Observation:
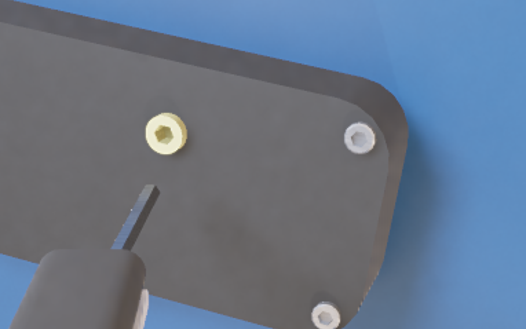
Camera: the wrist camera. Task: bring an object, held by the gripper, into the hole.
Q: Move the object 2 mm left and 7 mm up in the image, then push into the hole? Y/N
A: No. Swing the object's rear end 10 degrees left and 9 degrees up in the image, pivoting on its leading end. Turn it 8 degrees clockwise, as seen from its rear end. Then make that move, and guide it straight in.
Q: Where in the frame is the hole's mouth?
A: (163, 135)
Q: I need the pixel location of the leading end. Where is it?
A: (151, 191)
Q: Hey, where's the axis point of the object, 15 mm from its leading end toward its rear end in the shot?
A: (128, 235)
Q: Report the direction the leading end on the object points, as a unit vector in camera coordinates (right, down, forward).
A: [0.10, -0.47, 0.88]
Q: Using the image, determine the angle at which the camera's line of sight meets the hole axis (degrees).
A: 27 degrees
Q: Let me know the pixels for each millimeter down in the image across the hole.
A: 5.7
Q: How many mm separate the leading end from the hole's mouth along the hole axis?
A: 11 mm
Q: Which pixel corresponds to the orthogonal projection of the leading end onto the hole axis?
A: (136, 151)
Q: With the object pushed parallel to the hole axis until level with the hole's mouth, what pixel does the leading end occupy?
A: (178, 172)
